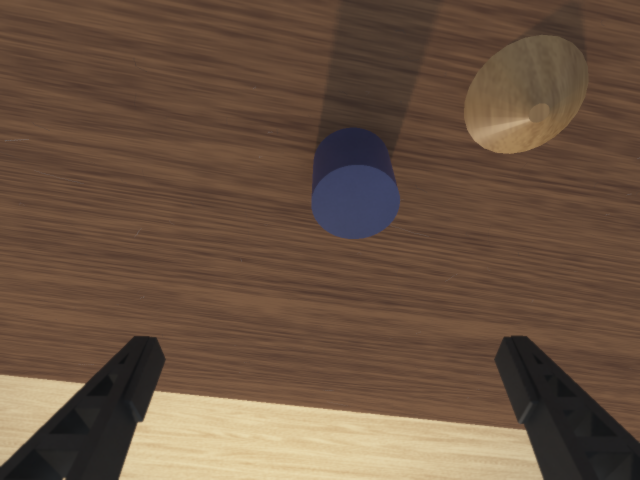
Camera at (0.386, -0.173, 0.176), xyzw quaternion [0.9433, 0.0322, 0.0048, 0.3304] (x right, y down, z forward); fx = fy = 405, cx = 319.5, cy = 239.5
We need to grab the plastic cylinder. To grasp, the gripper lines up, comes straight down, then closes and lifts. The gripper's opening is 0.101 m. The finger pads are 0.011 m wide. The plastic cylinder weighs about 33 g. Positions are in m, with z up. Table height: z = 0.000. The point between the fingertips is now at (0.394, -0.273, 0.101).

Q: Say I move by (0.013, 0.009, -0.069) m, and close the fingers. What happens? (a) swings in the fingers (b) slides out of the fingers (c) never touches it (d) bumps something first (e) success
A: e

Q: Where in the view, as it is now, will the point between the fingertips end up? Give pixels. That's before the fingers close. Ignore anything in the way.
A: (361, 199)
